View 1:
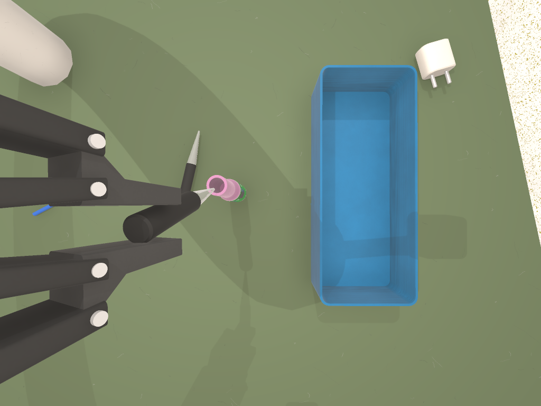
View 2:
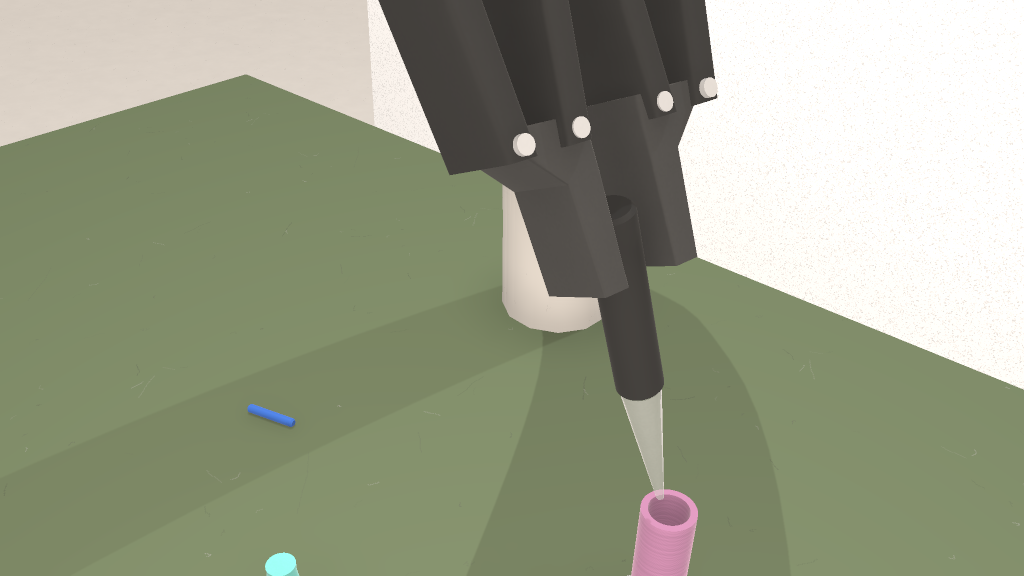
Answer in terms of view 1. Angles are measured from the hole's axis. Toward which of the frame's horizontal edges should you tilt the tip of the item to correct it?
Toward the bottom edge

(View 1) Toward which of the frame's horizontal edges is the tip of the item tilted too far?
Toward the top edge

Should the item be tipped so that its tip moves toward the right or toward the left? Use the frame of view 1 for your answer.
Its tip should move toward the left.

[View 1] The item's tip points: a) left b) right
b

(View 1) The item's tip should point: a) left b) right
a

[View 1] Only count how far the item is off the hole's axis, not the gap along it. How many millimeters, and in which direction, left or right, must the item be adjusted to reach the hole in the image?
1 mm, right

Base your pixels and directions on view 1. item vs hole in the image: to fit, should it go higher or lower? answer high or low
high
